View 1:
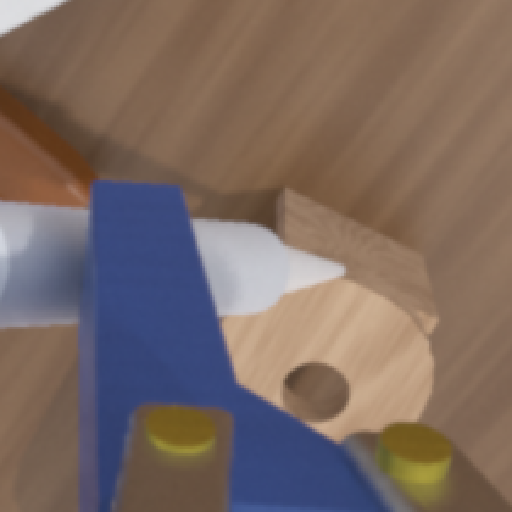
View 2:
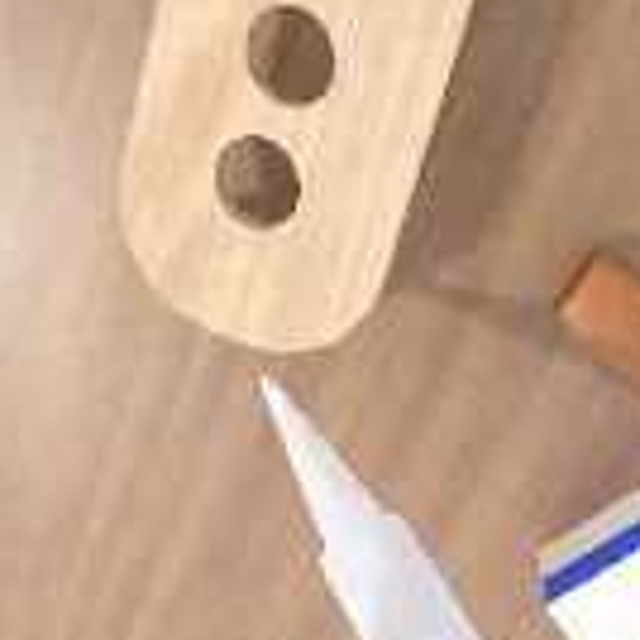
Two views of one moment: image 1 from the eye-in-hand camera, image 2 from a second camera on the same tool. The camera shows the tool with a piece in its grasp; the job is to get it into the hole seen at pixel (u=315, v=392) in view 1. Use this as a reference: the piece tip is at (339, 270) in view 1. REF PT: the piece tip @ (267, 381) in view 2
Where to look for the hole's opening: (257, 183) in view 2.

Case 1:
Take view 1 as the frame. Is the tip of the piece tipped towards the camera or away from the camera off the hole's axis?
Away
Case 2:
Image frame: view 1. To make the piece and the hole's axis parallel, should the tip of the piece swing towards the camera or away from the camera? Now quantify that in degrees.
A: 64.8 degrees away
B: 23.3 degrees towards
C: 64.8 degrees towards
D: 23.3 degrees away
B
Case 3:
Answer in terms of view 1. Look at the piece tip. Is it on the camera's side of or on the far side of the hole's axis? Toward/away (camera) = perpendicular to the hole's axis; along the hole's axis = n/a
Camera's side
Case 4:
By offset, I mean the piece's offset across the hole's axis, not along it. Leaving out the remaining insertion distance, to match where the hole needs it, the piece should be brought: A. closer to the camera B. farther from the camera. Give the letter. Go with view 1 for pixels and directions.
B
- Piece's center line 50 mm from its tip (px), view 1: (208, 268)
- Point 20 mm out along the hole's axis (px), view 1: (317, 453)
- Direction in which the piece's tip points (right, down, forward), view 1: [0.53, 0.05, 0.85]
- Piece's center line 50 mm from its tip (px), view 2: (406, 616)
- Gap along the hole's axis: 4.7 mm
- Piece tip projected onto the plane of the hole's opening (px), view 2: (271, 373)
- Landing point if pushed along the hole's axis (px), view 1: (338, 259)
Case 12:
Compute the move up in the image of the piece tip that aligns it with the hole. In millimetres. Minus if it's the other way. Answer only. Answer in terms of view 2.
+23.5
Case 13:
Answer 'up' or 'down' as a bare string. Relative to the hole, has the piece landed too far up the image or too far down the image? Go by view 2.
down
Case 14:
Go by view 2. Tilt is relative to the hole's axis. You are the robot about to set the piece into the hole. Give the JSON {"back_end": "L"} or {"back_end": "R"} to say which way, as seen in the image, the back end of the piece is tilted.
{"back_end": "R"}
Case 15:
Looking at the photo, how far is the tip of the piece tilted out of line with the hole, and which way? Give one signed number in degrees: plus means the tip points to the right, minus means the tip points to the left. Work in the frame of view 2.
-21.9°
